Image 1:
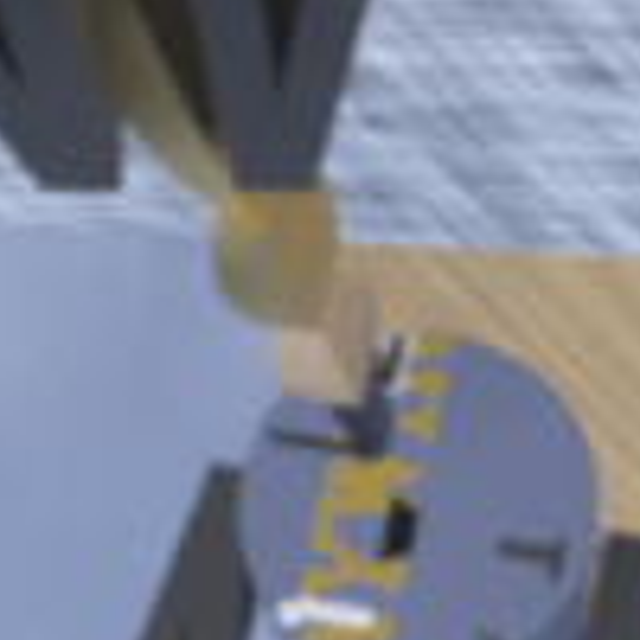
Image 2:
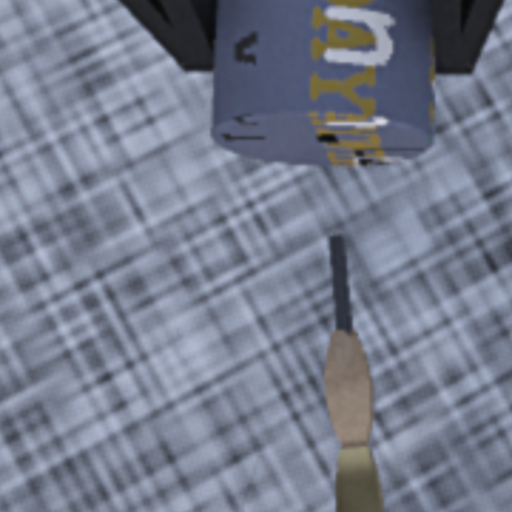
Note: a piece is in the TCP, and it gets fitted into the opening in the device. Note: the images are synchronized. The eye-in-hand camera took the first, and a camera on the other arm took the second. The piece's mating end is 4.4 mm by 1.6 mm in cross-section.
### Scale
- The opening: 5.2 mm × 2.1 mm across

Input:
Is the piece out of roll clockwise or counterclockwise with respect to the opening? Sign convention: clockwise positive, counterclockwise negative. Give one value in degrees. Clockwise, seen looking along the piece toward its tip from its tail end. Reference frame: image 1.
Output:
+1
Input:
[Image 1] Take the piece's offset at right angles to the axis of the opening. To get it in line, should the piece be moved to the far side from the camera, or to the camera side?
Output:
To the camera side, 3 mm.
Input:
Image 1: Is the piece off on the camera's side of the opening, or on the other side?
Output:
the other side
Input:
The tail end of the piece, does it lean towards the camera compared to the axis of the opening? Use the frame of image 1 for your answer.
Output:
No
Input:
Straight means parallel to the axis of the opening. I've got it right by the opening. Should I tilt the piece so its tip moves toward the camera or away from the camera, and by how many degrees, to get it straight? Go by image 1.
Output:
Tip away from the camera, 3°
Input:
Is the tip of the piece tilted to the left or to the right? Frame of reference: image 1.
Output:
The tip is tilted to the right.
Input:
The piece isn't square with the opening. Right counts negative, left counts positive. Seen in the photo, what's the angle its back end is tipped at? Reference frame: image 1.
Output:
6°
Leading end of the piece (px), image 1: (380, 437)
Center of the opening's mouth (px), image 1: (400, 530)
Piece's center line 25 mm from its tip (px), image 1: (298, 283)
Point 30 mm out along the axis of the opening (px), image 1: (363, 371)
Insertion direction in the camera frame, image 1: [0.03, 0.35, 0.94]
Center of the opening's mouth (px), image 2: (327, 138)
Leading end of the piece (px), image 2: (336, 237)
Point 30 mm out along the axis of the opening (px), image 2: (318, 408)
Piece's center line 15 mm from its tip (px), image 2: (348, 370)
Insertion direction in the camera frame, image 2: [0.01, -0.98, 0.19]
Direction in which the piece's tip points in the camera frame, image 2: [-0.11, -0.97, 0.19]
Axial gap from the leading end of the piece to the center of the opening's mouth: 11 mm
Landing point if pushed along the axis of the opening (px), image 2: (339, 144)
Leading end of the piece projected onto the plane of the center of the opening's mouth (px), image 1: (393, 491)
